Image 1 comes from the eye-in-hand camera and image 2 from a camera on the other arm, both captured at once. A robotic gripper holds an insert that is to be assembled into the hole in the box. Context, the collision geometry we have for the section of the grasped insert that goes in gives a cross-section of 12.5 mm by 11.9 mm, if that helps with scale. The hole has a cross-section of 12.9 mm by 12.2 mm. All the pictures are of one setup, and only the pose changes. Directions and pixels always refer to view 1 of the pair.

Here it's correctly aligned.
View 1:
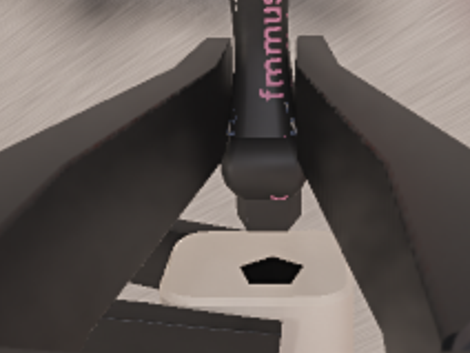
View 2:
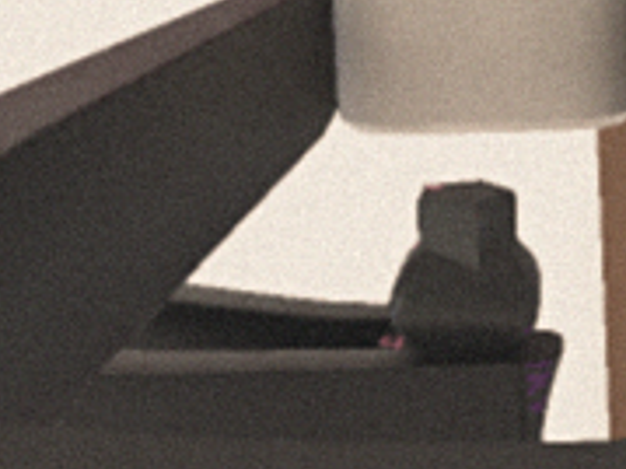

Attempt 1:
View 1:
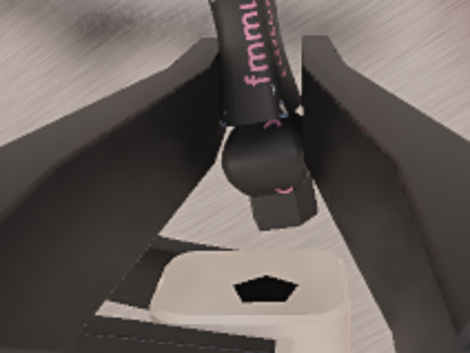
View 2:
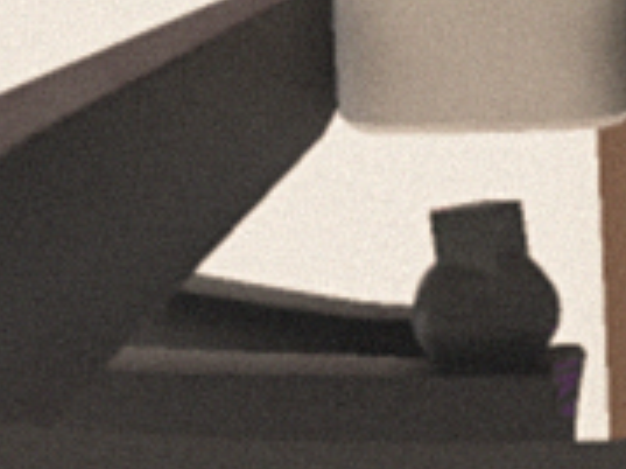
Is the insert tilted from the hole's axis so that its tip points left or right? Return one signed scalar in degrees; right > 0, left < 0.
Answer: 8
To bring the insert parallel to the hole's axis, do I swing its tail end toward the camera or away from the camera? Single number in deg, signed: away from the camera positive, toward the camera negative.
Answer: -7
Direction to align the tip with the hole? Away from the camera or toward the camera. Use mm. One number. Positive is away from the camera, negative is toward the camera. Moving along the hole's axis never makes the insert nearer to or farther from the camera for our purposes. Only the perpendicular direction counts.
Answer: -0.3
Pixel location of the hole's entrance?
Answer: [265, 289]
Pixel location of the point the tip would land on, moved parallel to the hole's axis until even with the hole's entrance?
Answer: [286, 288]
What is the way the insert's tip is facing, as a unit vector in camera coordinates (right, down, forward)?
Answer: [0.18, 0.98, -0.02]

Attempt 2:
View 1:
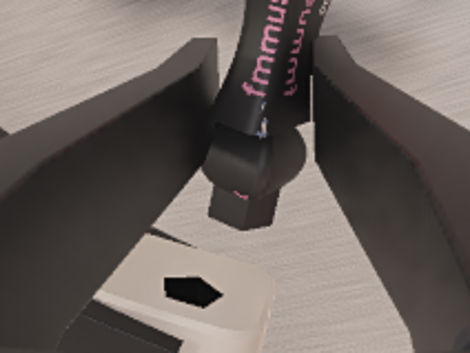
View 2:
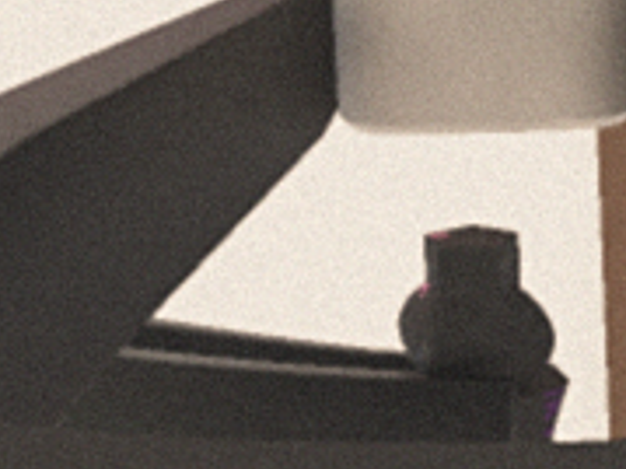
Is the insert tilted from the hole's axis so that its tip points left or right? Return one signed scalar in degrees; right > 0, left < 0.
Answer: 0
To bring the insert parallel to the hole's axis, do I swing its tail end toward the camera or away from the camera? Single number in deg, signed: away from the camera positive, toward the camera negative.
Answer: 0
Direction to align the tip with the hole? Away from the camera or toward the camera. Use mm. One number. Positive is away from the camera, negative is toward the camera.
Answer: 0.6
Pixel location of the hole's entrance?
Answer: [191, 290]
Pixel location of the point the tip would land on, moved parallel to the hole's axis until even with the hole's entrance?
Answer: [219, 298]
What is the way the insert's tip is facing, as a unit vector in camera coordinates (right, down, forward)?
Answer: [-0.23, 0.97, 0.12]

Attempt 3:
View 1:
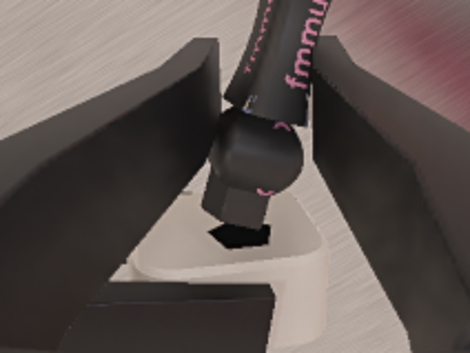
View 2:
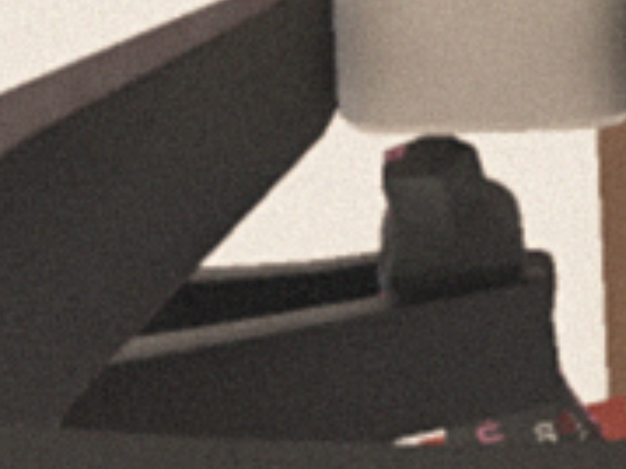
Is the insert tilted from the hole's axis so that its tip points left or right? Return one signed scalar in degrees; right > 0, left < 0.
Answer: -15
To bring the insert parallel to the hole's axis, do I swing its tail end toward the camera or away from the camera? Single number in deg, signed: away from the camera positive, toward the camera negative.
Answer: -15
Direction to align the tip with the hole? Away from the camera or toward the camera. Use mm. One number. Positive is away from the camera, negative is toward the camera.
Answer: 4.7
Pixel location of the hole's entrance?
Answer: [241, 233]
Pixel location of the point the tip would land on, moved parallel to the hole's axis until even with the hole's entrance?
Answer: [234, 245]
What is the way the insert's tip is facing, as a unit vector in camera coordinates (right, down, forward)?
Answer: [-0.26, 0.96, -0.07]

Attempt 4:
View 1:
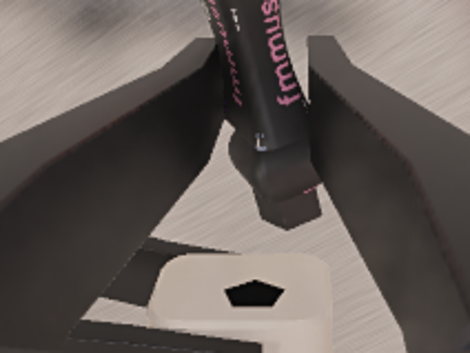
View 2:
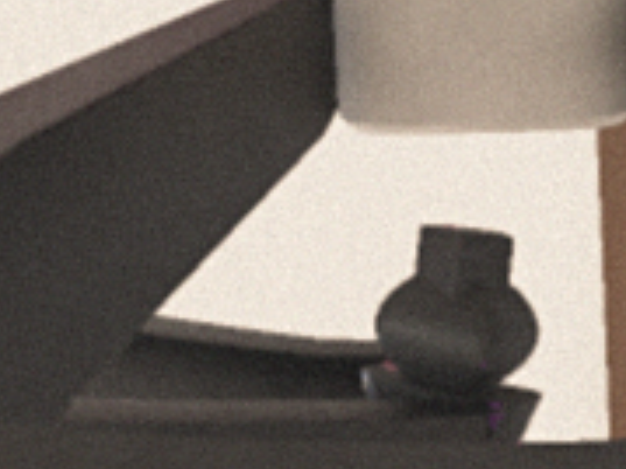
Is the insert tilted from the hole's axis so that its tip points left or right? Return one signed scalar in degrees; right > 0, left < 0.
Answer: 12
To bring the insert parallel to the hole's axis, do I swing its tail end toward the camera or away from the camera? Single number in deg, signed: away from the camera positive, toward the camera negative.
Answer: 8
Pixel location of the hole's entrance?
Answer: [253, 294]
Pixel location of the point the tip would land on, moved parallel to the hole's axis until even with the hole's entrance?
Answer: [296, 294]
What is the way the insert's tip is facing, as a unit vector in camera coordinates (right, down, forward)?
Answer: [0.21, 0.94, 0.28]
